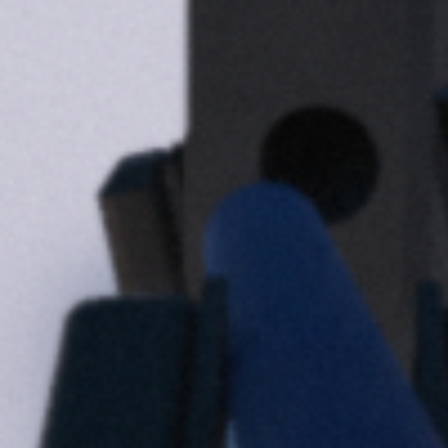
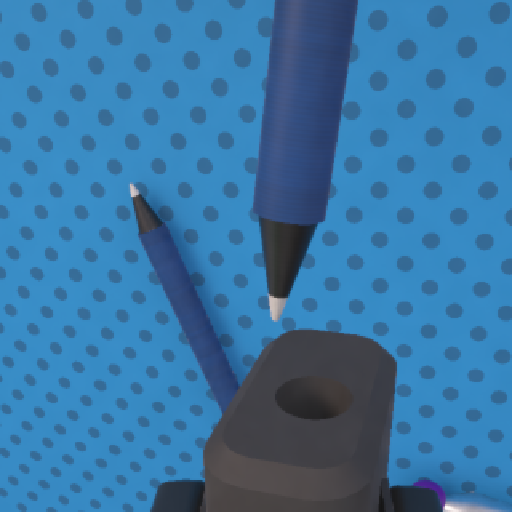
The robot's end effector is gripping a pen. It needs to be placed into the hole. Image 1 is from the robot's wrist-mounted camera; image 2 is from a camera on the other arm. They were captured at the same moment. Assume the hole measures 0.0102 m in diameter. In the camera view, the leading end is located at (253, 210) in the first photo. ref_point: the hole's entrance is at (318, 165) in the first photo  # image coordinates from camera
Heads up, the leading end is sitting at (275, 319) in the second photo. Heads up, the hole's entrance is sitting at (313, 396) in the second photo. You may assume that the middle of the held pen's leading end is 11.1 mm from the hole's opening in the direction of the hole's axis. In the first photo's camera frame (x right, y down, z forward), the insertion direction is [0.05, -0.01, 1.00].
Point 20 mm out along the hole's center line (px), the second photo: (318, 253)
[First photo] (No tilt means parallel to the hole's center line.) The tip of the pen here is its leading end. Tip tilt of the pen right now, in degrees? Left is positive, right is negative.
+6°
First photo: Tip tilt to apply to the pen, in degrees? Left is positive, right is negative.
-6°
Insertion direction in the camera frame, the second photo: [-0.01, 0.91, 0.42]
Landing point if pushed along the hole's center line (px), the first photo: (258, 176)
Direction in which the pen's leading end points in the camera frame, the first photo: [-0.05, 0.07, 1.00]
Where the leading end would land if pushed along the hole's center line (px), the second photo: (275, 395)
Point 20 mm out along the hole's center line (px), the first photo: (317, 231)
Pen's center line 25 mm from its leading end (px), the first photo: (276, 280)
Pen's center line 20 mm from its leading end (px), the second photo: (296, 157)
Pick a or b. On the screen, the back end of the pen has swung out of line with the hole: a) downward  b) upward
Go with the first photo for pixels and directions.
b
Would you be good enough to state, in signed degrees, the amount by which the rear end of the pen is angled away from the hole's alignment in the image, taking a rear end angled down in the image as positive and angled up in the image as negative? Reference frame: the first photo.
-5°
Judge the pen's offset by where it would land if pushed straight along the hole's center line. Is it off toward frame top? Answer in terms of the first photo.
No
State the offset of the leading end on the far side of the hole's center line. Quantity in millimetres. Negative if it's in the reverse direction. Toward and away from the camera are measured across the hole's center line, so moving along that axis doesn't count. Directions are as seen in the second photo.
0.3
